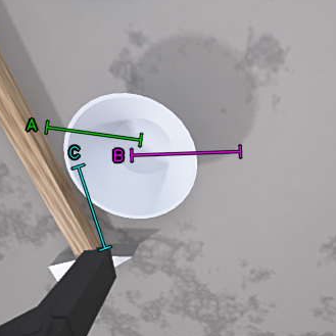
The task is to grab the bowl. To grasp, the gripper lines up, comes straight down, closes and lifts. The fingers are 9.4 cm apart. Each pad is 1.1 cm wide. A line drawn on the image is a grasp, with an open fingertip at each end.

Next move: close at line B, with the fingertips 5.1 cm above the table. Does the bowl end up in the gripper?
No.
